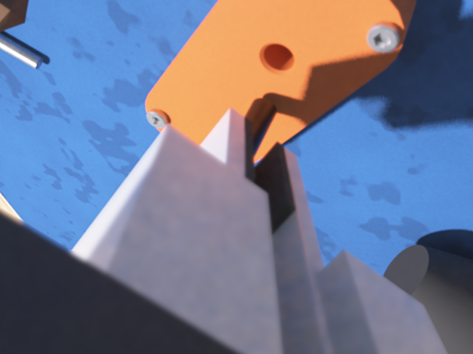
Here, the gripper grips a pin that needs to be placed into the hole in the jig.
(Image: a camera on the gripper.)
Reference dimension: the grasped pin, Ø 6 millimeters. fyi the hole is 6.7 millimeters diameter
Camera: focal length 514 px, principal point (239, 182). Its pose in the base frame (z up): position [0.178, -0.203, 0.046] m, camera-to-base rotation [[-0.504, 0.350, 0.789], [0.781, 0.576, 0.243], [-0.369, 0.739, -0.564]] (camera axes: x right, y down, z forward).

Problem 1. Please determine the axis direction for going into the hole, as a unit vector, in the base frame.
[0.00, 0.00, -1.00]
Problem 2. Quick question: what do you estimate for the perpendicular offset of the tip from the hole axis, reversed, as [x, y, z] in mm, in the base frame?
[-11.1, -5.3, 0.0]
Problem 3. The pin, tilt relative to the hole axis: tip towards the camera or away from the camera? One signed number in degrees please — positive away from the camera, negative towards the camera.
-1
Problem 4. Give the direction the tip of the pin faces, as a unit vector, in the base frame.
[-0.02, 0.00, -1.00]
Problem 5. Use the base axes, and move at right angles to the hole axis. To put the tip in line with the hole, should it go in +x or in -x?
-x
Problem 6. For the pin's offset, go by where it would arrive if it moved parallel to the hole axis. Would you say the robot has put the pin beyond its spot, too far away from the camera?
Yes
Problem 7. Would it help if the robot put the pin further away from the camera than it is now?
No
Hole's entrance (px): (277, 59)
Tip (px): (264, 108)
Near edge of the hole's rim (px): (283, 48)
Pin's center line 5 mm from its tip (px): (256, 123)
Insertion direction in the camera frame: [0.37, -0.74, 0.56]
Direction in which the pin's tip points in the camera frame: [0.38, -0.74, 0.55]
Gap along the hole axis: 2 mm
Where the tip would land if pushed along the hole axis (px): (268, 100)
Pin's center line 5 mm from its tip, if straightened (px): (256, 123)
